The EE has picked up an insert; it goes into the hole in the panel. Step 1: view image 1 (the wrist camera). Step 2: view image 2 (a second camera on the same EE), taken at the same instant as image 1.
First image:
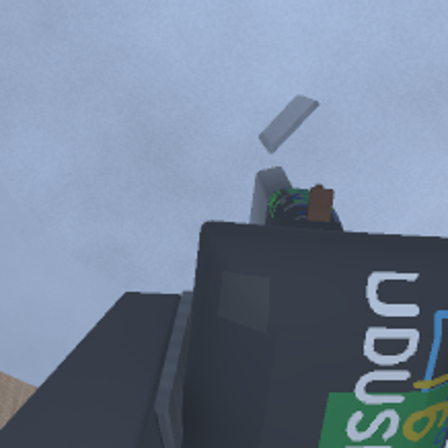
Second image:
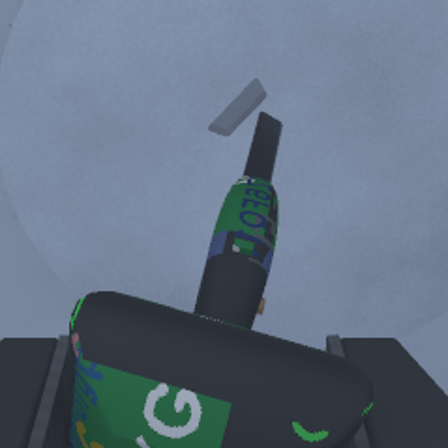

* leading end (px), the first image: [263, 205]
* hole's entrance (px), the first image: [286, 122]
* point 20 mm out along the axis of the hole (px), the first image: [281, 166]
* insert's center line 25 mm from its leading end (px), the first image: [283, 255]
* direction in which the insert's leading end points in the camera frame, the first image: [-0.22, -0.15, 0.97]
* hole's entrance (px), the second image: [239, 110]
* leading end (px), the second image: [263, 146]
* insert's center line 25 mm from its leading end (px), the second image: [242, 234]
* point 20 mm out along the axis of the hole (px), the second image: [244, 144]
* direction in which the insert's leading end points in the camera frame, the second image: [0.22, -0.56, 0.80]
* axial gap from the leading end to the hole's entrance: 28.8 mm
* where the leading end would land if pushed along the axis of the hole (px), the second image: [252, 95]
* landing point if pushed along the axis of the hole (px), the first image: [273, 136]

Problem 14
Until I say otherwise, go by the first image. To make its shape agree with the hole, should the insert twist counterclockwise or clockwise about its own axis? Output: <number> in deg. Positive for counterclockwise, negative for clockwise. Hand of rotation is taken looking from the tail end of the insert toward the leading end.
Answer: -30.4

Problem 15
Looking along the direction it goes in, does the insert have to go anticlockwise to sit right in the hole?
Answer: No

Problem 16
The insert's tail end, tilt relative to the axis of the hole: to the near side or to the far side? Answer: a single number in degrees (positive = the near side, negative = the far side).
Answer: 14.8

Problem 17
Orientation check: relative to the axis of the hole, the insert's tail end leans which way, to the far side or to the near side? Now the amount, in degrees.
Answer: near side, 14.8°

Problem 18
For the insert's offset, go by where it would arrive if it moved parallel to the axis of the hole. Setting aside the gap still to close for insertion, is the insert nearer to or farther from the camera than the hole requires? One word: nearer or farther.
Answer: farther

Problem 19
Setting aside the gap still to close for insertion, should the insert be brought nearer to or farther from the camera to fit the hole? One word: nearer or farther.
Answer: nearer

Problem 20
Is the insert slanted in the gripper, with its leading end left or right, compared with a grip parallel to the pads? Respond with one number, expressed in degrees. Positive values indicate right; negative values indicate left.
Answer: -12.4

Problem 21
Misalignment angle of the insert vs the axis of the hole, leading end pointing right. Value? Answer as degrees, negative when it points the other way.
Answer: -10.5

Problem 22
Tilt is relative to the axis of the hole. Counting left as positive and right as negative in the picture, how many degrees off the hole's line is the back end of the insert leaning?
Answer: -10.5°

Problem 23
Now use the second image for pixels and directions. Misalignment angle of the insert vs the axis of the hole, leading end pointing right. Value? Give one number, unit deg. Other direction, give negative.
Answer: 14.7

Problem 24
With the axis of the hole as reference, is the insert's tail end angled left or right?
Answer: left

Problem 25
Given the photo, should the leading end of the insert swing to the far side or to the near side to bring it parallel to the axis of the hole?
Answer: far side
